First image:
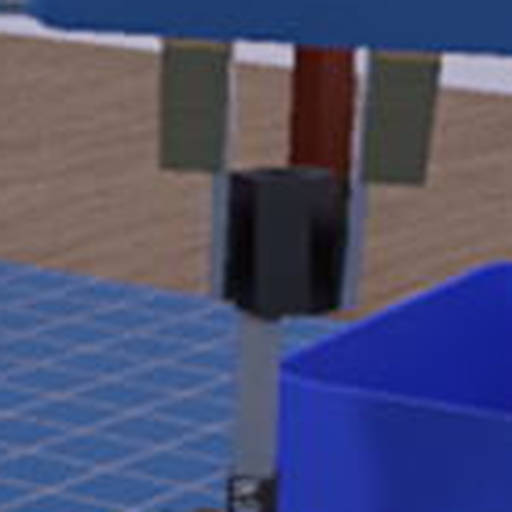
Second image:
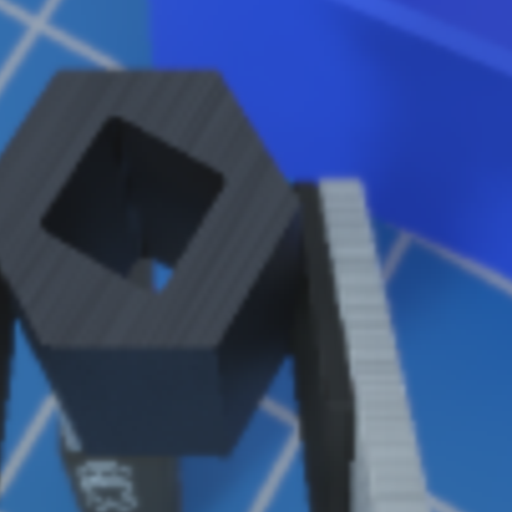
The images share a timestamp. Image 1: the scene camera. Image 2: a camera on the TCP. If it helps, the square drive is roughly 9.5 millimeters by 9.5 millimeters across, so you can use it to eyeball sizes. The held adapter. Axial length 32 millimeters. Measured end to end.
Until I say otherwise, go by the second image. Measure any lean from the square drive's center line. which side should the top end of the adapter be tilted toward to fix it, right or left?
right
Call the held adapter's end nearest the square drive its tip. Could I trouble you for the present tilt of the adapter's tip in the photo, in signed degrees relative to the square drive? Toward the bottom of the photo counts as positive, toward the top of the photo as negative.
+3°
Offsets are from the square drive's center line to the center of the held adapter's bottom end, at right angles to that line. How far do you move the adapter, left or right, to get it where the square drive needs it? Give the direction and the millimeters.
5.3 mm left
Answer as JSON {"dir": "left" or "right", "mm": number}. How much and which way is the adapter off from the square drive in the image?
{"dir": "right", "mm": 5.3}
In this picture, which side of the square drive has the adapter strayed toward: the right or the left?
It has strayed toward the right.
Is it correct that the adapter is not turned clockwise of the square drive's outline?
No
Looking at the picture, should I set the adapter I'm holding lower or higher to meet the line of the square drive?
higher
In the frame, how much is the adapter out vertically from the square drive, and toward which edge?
2.4 mm, toward the bottom edge
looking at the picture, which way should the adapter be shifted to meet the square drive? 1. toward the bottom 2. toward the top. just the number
2
